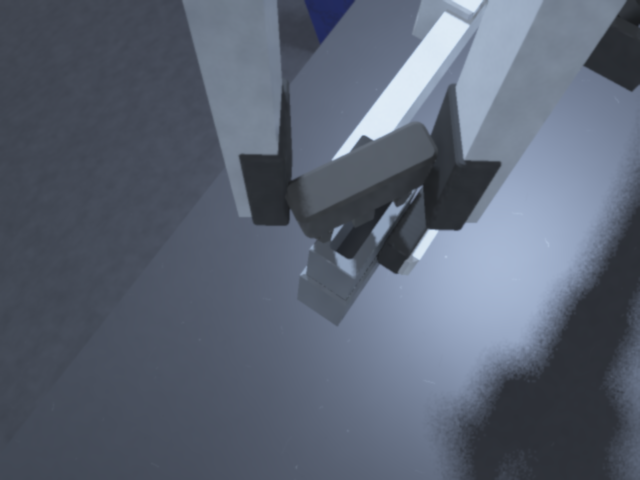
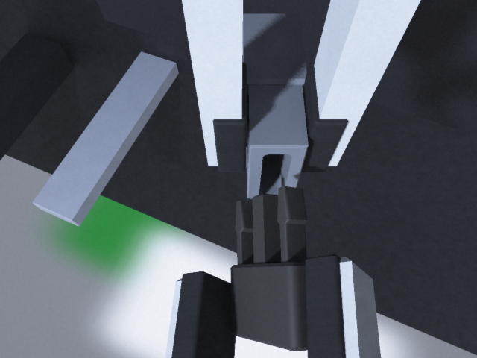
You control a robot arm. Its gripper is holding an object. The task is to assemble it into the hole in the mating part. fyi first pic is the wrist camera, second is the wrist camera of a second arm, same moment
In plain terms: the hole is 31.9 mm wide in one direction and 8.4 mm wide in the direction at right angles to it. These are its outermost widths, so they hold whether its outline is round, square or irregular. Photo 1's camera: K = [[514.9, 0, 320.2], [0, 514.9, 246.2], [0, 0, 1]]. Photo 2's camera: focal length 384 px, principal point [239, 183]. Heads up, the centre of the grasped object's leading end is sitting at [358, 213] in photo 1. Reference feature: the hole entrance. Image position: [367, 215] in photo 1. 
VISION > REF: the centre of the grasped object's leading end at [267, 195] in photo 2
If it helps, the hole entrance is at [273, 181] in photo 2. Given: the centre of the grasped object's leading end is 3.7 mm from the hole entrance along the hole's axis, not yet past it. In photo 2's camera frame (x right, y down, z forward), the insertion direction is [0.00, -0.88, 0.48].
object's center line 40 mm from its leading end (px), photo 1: [360, 175]
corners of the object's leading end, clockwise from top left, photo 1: [312, 222], [394, 182], [405, 203], [322, 243]
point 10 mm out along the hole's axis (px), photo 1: [372, 200]
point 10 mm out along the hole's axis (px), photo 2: [274, 210]
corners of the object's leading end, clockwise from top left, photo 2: [235, 201], [283, 186], [303, 188], [253, 203]
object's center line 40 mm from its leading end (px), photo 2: [271, 327]
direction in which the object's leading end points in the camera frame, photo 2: [-0.02, -0.97, 0.22]
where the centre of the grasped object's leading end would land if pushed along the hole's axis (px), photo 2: [266, 185]
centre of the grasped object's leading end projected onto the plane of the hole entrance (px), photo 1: [357, 218]

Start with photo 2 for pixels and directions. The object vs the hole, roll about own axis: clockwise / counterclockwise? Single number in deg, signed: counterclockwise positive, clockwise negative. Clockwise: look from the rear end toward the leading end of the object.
-30.2

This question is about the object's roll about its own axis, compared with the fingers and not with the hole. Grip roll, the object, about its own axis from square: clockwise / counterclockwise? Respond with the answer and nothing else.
counterclockwise

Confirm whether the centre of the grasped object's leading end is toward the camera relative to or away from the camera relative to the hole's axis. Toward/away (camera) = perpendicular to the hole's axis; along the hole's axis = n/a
away

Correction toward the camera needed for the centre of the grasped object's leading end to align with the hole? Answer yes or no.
yes

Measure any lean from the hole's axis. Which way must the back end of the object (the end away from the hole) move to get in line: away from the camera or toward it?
Toward it

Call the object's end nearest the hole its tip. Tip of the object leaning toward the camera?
Yes
